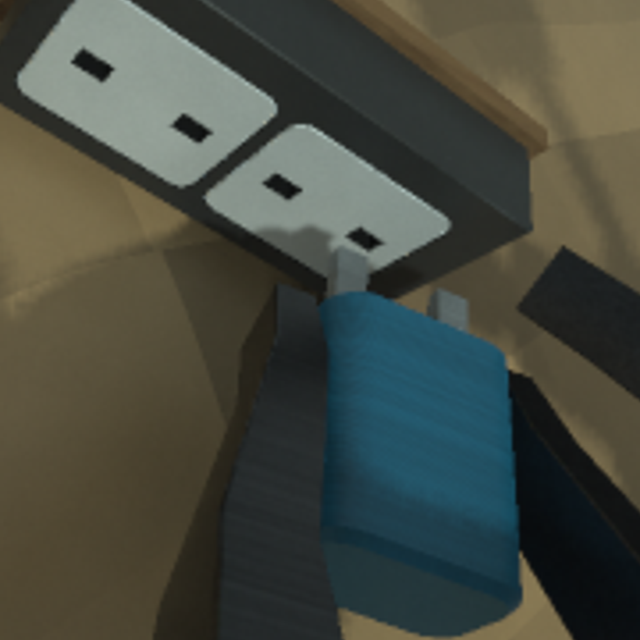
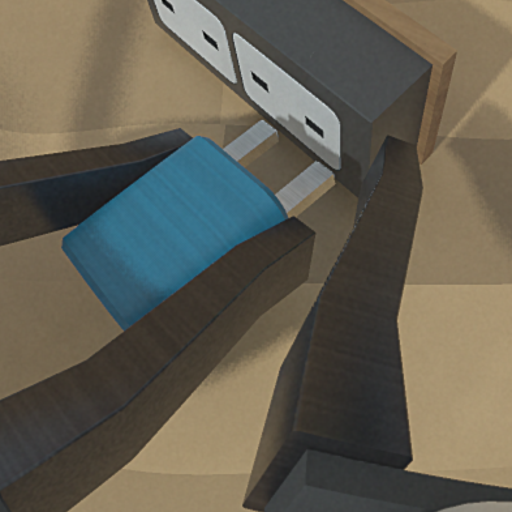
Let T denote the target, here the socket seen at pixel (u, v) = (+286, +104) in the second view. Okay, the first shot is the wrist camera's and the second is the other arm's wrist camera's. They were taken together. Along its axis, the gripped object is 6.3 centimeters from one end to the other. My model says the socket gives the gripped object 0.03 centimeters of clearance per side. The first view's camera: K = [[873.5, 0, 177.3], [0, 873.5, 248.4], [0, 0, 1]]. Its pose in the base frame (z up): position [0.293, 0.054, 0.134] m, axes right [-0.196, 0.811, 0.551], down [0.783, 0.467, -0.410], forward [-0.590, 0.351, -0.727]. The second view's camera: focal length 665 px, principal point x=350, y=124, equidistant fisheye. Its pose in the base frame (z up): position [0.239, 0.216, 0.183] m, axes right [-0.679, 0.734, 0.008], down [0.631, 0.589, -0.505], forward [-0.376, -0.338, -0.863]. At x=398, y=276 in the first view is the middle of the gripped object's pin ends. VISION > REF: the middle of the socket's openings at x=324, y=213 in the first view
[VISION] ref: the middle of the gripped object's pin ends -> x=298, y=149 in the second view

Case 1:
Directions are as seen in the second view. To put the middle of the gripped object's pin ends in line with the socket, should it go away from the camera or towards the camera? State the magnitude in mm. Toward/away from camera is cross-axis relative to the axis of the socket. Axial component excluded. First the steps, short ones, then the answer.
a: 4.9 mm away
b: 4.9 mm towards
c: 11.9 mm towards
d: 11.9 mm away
The second view: tip at x=298, y=149, socket at x=286, y=104
The first view: tip at x=398, y=276, socket at x=324, y=213
Let g be the gap along the axis, d the offset away from the second view's camera, and s the offset downward in the second view
s ≈ 11.3 mm
In the second view it looks 5.5 mm out along the axis: 0.94 g + 0.33 d - 0.01 s = 5.5
In the first view it looks 15.8 mm across the axis (right is positive): -0.88 d + 0.47 s = 15.8
Solving: g = 10.2 mm, d = -11.9 mm
Final answer: d

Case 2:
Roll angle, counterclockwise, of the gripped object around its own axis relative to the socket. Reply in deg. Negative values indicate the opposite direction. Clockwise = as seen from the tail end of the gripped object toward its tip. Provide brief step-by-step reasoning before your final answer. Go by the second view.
Across its tip, its midline runs from x=264, y=123 to x=335, y=177
Matched to the socket, that would run from x=262, y=116 to x=336, y=185
So it's rolled about 13° counterclockwise
Final answer: 13

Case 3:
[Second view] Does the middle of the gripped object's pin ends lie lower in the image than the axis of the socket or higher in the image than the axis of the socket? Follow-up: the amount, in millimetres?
Lower, 11.3 mm

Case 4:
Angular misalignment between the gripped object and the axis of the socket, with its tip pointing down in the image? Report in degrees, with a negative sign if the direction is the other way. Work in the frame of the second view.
4

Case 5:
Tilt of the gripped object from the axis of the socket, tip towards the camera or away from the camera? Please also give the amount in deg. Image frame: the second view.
Away, 3°
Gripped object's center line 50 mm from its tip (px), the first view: x=390, y=513
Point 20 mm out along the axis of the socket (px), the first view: x=314, y=294
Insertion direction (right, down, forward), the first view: [0.20, -0.78, 0.59]
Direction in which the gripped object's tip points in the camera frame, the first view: [0.19, -0.73, 0.65]
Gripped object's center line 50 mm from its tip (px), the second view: x=145, y=271
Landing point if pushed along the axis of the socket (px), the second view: x=325, y=125
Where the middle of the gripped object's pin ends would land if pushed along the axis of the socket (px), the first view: x=401, y=236
